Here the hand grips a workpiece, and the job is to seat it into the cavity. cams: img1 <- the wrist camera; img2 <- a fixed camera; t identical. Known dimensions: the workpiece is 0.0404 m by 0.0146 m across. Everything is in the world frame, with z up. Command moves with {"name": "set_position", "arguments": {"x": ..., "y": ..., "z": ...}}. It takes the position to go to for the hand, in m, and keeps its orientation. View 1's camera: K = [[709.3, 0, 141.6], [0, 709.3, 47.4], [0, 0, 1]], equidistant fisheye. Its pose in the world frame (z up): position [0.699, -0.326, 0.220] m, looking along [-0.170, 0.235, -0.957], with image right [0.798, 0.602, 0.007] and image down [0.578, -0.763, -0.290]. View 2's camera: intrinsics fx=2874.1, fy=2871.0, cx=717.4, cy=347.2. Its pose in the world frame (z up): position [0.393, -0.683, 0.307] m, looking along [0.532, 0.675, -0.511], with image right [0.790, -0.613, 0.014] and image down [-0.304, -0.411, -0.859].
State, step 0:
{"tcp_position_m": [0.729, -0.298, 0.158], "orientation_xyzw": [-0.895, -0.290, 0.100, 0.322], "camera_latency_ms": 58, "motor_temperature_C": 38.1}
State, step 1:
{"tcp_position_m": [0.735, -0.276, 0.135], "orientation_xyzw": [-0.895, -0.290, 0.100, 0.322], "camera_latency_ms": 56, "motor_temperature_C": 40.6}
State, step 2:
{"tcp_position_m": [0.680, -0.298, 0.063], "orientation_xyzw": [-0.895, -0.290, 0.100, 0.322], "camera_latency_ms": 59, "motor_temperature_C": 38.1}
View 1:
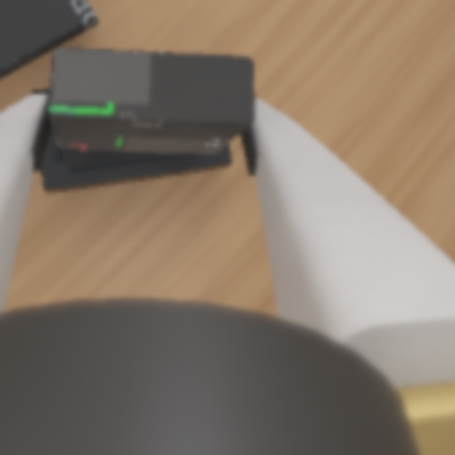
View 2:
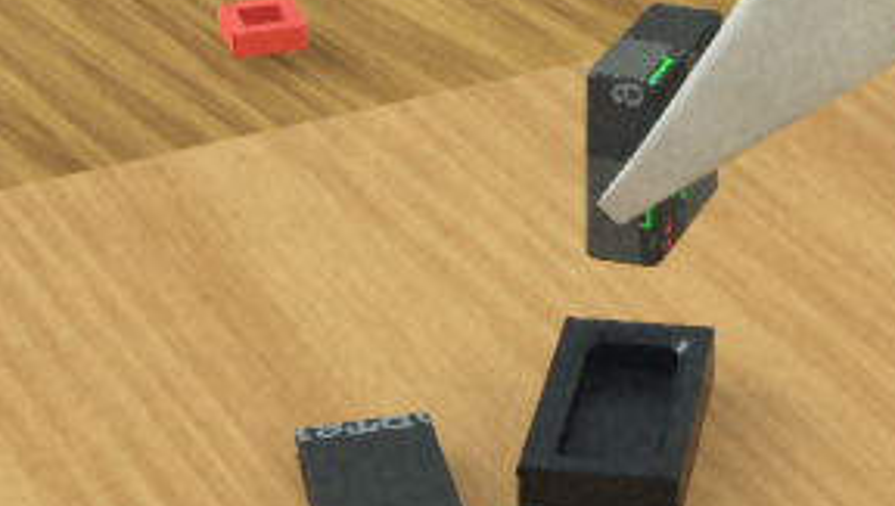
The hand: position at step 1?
[0.735, -0.276, 0.135]
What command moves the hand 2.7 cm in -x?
{"name": "set_position", "arguments": {"x": 0.653, "y": -0.298, "z": 0.063}}
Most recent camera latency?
59 ms
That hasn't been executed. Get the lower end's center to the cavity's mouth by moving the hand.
{"name": "set_position", "arguments": {"x": 0.674, "y": -0.295, "z": 0.026}}
